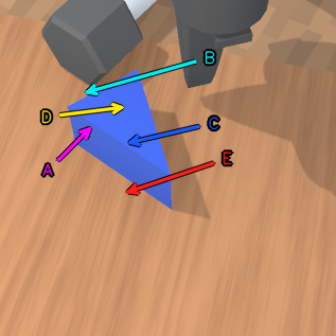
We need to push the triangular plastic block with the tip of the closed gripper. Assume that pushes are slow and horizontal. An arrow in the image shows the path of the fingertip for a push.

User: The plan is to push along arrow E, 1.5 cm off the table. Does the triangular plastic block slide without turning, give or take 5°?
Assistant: No.
